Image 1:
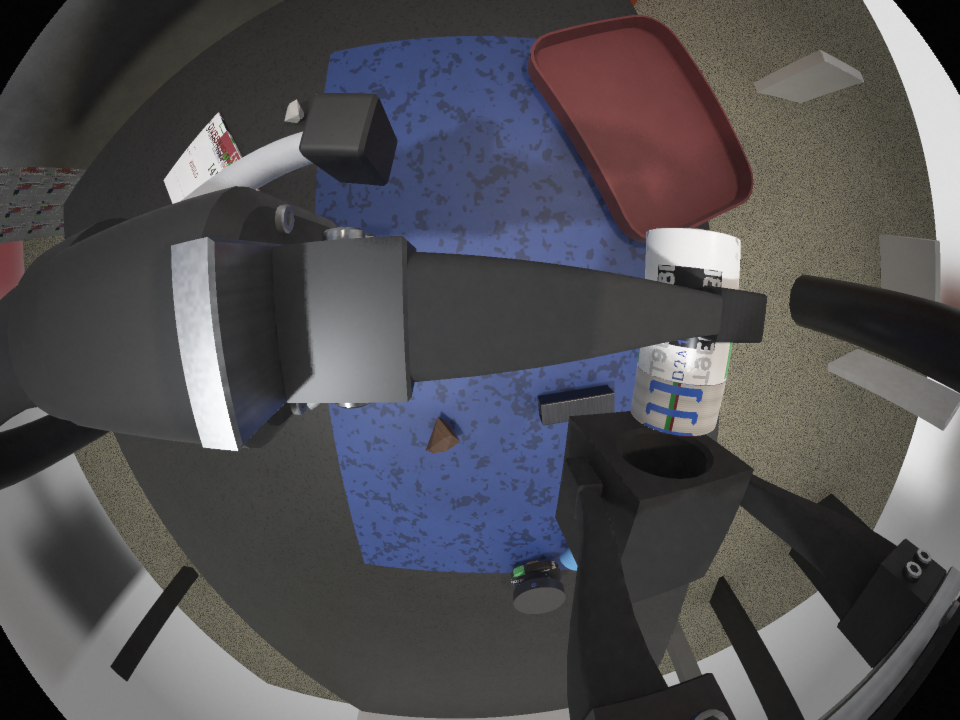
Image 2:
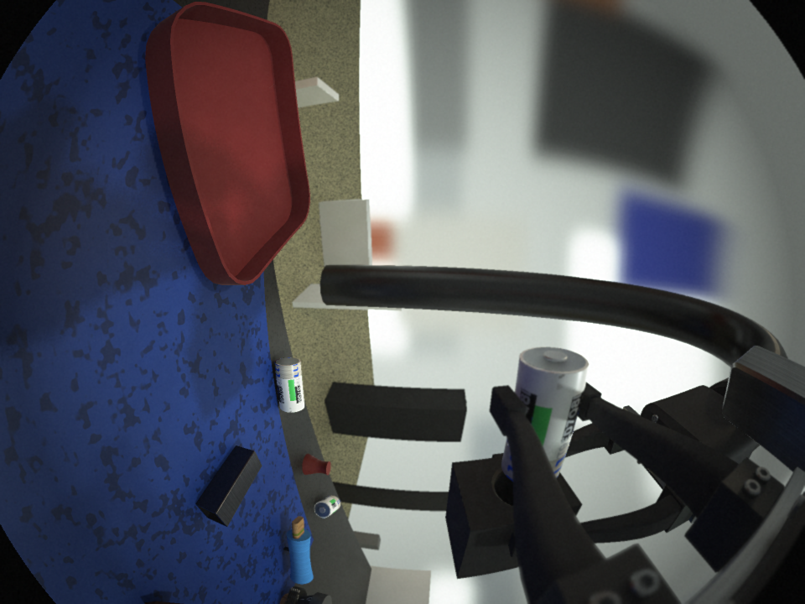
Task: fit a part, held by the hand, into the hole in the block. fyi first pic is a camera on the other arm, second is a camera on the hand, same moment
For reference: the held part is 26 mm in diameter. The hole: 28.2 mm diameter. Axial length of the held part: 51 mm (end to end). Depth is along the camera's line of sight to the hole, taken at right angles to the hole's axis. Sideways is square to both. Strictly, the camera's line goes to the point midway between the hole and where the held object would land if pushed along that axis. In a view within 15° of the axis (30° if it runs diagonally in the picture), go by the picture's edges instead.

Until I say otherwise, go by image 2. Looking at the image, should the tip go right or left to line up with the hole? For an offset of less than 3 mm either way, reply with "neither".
neither
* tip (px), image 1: (673, 416)
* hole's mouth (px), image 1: (665, 450)
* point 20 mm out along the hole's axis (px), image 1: (679, 386)
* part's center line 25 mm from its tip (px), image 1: (687, 329)
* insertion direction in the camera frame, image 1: [-0.01, 0.97, 0.26]
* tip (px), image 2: (530, 466)
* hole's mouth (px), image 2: (525, 483)
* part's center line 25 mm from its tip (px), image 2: (543, 418)
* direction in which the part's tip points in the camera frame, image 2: [0.01, 0.98, 0.18]
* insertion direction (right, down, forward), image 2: [0.01, 0.98, 0.18]
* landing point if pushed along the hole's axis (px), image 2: (525, 483)
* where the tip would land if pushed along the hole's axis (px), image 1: (665, 450)
